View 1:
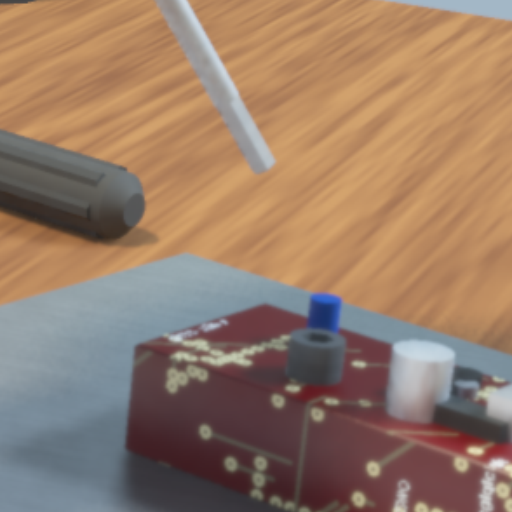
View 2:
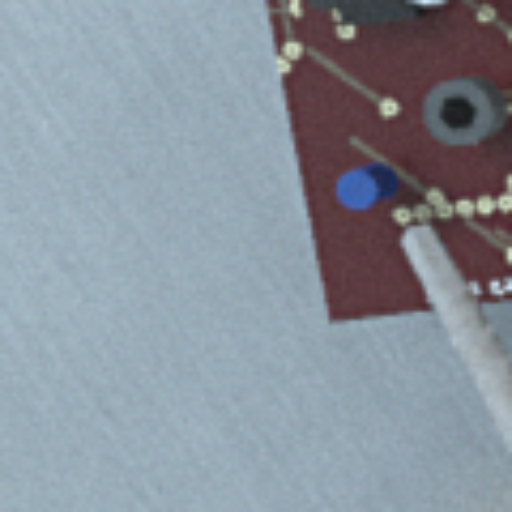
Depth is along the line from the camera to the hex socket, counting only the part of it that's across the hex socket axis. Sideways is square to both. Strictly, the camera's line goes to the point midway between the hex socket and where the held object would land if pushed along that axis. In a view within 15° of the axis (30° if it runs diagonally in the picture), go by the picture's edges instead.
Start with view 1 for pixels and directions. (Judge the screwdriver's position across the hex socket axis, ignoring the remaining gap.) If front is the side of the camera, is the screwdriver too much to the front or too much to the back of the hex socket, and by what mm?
Too much to the back, 4.2 mm.
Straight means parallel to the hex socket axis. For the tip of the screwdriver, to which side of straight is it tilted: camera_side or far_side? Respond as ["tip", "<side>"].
["tip", "far_side"]
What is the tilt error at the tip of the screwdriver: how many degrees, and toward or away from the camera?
13° away from the camera
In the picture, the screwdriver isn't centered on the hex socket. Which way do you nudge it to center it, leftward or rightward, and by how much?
Rightward, 8.7 mm
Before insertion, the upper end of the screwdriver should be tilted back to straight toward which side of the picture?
Right
